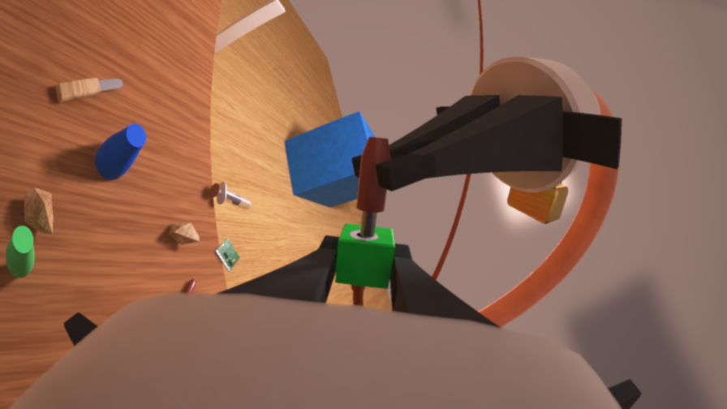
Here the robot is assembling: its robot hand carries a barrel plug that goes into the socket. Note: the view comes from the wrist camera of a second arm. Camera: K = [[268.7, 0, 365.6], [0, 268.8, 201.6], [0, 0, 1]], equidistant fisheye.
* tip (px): (367, 236)
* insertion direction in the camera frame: [-0.11, 0.97, 0.24]
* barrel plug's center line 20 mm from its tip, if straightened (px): (373, 184)

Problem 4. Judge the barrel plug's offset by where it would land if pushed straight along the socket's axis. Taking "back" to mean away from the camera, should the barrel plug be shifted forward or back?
back

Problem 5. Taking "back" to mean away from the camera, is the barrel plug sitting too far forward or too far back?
too far forward
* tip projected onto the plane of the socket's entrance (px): (366, 238)
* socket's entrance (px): (364, 235)
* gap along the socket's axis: 1 mm
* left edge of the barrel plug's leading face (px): (362, 235)
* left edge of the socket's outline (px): (356, 234)
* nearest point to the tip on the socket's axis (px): (364, 232)
